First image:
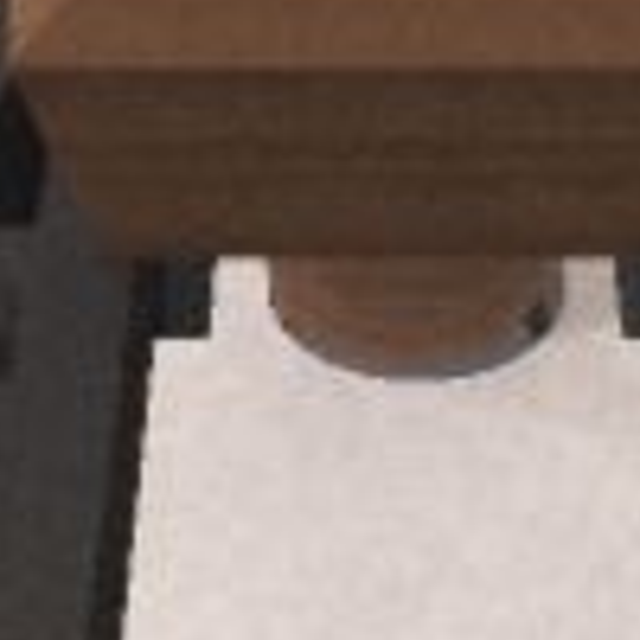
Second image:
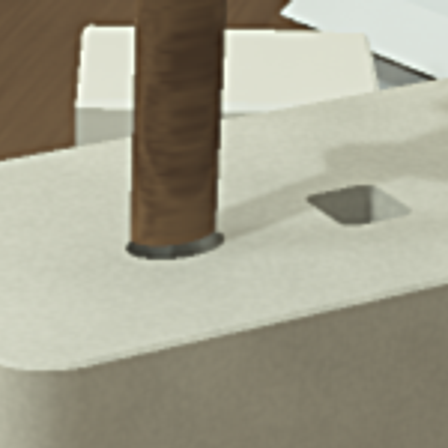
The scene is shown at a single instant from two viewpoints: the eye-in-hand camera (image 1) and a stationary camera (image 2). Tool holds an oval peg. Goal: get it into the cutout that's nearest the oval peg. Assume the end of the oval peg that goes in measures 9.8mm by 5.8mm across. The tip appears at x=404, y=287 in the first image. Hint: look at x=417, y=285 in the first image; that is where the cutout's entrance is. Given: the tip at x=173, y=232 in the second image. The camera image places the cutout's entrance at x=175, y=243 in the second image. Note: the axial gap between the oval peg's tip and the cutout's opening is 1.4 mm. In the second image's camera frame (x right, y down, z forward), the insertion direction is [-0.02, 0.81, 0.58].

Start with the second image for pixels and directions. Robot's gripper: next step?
It's lined up and straight, so guide it straight in.
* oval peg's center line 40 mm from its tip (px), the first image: x=413, y=56
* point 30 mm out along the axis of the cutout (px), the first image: x=427, y=130
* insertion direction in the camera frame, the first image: [0.00, 0.27, 0.96]
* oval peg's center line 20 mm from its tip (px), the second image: x=180, y=43
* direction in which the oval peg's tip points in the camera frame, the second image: [-0.02, 0.81, 0.58]
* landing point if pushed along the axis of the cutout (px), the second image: x=172, y=245
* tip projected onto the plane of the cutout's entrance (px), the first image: x=404, y=292
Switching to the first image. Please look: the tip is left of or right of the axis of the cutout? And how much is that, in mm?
left, 0.5 mm
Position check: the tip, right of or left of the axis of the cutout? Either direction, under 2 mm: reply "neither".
neither
